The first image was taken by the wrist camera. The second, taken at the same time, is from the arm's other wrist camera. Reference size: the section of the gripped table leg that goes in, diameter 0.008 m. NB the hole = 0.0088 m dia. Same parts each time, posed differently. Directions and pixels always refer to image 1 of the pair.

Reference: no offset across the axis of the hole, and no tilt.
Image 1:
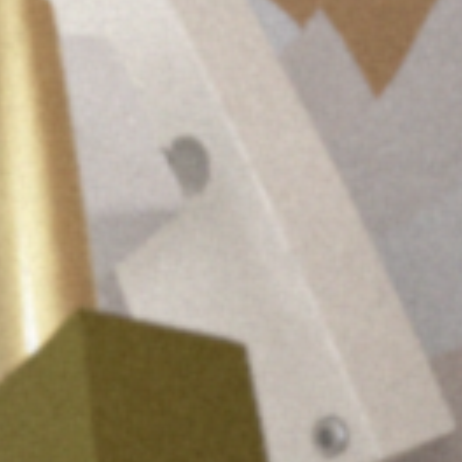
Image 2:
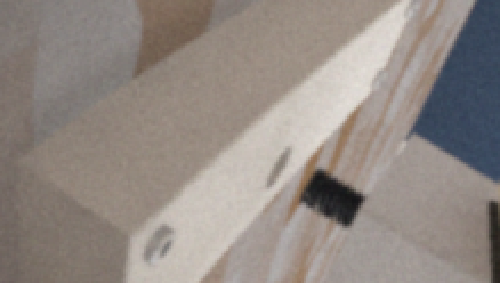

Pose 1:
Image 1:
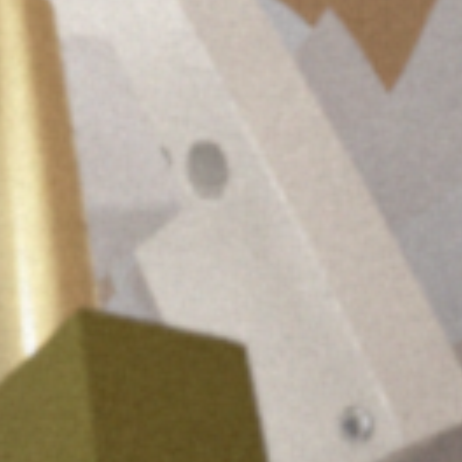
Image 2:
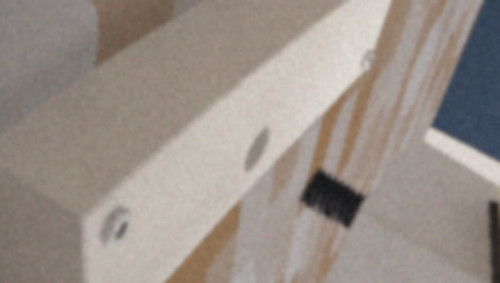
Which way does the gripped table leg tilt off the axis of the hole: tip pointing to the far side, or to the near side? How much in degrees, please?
far side, 3°
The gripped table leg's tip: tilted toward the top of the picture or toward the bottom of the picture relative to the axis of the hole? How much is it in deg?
down, 2°
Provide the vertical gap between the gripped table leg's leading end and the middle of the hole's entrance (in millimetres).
11.4 mm

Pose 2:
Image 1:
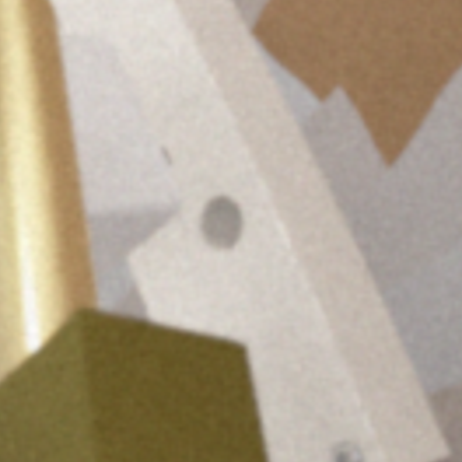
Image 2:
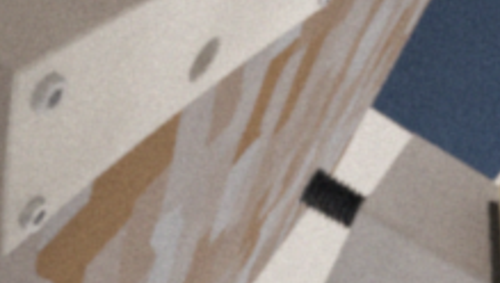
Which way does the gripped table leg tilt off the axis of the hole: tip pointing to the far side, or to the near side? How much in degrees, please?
near side, 3°
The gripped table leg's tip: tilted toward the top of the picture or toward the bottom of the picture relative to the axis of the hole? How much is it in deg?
up, 2°
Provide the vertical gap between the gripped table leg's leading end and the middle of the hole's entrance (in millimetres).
26.6 mm

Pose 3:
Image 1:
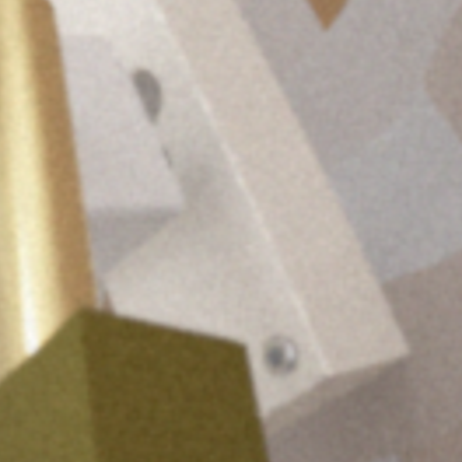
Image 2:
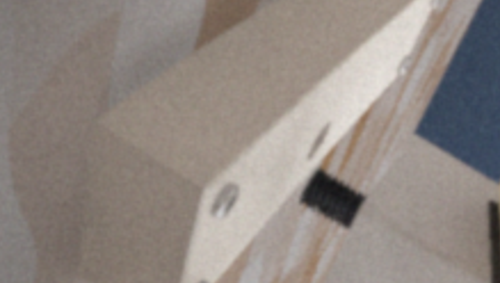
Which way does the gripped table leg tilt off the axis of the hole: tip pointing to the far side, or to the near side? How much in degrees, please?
0°
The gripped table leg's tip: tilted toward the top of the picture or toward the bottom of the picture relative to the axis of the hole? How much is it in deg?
0°
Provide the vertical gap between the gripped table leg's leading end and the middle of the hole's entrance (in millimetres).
4.1 mm
